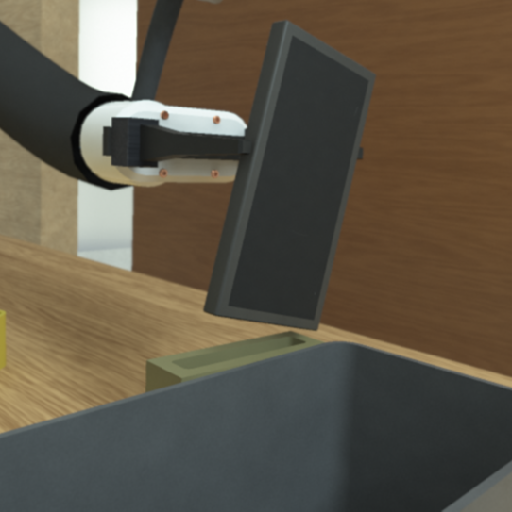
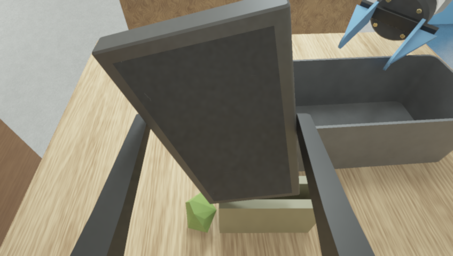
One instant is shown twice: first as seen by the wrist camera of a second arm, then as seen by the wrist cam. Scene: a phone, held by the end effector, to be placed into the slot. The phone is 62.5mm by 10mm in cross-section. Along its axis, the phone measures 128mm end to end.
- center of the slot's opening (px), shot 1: [243, 351]
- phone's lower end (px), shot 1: [263, 322]
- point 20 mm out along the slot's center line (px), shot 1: [245, 305]
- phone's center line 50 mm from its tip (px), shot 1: [289, 213]
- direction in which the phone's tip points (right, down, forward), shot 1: [-0.23, 0.97, -0.07]
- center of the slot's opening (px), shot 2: [271, 191]
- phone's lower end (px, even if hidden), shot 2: [252, 193]
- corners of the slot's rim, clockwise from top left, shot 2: [227, 183], [313, 183], [317, 199], [227, 199]
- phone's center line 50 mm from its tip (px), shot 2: [237, 155]
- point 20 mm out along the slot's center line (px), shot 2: [276, 178]
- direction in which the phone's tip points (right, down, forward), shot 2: [0.24, 0.61, 0.76]
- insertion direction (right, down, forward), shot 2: [-0.01, 0.63, 0.77]
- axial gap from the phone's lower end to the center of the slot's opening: 9.2 mm
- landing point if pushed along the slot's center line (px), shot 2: [251, 198]
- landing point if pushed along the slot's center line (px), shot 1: [262, 342]
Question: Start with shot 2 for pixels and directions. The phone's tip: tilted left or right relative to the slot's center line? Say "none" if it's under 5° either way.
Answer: right
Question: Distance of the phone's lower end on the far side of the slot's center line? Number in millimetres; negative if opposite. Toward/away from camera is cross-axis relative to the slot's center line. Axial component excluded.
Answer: -10.4
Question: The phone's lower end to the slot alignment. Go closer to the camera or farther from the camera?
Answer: farther
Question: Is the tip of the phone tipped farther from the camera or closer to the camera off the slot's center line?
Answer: farther
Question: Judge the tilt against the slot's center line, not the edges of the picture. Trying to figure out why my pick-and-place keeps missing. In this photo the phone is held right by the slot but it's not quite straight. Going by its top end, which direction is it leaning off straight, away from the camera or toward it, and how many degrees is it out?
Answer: Toward the camera, 6°
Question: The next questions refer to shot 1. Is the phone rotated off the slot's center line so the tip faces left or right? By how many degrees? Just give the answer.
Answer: left, 11°
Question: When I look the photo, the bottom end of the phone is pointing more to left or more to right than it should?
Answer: left
